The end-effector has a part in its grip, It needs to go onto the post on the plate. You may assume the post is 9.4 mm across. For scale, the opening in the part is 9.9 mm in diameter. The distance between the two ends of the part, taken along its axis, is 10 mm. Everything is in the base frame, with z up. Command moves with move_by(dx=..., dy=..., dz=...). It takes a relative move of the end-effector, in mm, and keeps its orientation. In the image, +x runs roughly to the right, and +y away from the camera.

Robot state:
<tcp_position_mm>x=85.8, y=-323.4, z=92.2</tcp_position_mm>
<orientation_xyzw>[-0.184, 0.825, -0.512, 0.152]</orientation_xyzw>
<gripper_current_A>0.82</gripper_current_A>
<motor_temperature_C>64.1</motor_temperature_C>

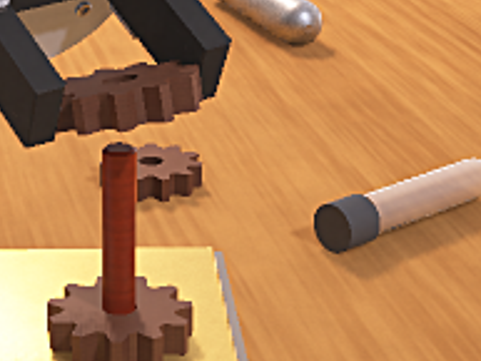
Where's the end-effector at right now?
x=85.8, y=-323.4, z=92.2
